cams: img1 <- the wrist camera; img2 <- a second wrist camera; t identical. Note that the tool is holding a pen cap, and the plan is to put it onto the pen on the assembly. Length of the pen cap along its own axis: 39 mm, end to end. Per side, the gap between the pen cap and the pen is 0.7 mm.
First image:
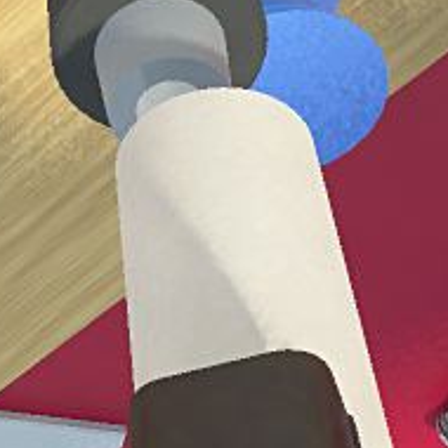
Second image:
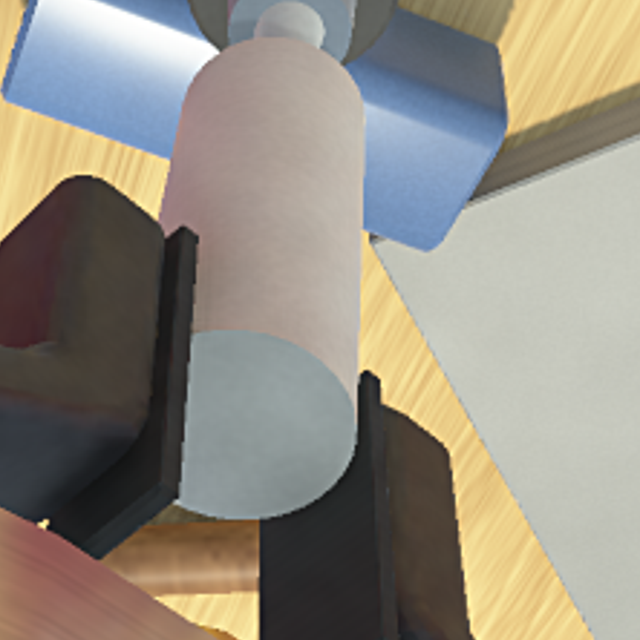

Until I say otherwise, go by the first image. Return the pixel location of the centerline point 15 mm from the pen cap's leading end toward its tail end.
(241, 321)
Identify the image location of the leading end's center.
(213, 161)
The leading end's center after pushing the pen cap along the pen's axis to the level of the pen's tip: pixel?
(207, 130)
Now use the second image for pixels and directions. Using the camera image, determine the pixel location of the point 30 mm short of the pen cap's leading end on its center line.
(246, 342)
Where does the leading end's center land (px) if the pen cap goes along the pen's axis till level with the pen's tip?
(274, 97)
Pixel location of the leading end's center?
(272, 122)
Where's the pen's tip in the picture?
(287, 67)
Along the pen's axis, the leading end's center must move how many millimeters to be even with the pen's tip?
4 mm
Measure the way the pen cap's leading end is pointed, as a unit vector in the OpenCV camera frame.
[0.12, -0.65, 0.75]
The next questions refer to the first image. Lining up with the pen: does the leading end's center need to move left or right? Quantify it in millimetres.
left, 2 mm
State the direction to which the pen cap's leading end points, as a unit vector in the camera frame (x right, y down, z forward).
[-0.01, -0.67, 0.75]
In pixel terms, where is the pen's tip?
(178, 152)
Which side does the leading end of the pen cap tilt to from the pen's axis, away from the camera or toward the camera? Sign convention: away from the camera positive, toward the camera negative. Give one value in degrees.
-4
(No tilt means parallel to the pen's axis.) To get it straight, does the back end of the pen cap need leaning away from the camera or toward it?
Toward the camera
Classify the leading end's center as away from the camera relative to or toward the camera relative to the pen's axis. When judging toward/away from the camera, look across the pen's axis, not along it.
toward
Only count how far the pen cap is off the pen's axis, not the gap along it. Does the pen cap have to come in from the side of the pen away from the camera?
No
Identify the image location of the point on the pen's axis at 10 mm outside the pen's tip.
(195, 240)
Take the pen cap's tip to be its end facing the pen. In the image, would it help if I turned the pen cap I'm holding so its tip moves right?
No
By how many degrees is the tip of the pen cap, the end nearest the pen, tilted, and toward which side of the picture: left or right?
2° to the right
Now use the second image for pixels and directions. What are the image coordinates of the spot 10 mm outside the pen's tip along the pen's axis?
(282, 136)
